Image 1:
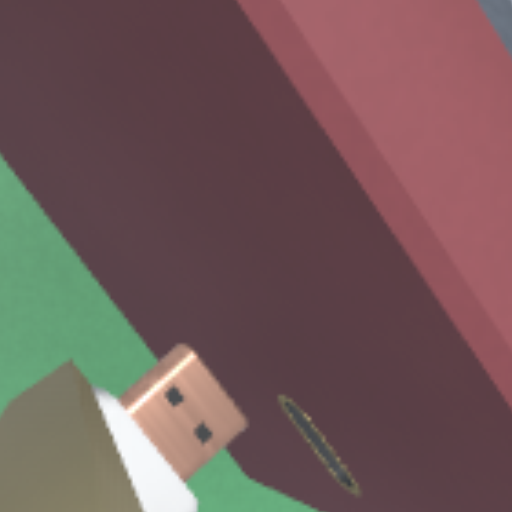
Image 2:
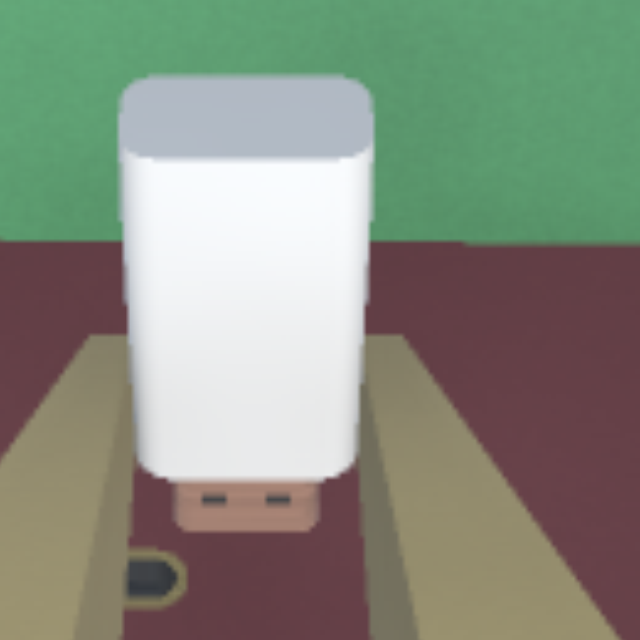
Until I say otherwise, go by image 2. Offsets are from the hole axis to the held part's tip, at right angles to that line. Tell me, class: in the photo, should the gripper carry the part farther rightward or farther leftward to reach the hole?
It should carry it farther leftward.

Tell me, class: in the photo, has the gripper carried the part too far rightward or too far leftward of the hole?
It has carried it too far rightward.

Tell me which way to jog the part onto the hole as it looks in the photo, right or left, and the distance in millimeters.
Left, 8 millimeters

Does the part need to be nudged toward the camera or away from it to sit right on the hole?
Toward it
